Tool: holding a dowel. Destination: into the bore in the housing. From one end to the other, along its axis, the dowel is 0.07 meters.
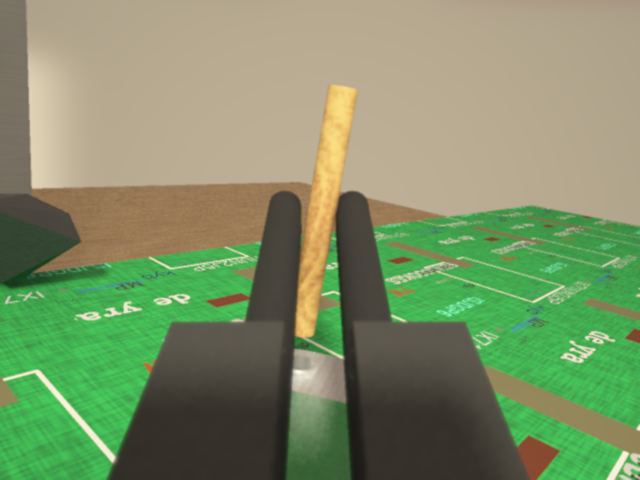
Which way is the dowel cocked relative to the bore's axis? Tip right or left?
Left
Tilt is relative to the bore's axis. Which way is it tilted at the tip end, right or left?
left
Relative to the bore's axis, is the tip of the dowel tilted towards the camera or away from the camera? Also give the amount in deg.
Towards, 1.3°
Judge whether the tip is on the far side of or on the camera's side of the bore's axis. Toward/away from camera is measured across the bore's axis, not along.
Far side
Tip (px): (300, 331)
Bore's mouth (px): (299, 362)
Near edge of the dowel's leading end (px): (300, 336)
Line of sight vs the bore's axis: 62.4°
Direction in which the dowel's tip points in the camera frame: [-0.17, 0.96, 0.21]
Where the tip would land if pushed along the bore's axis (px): (298, 355)
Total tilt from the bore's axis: 3.9°
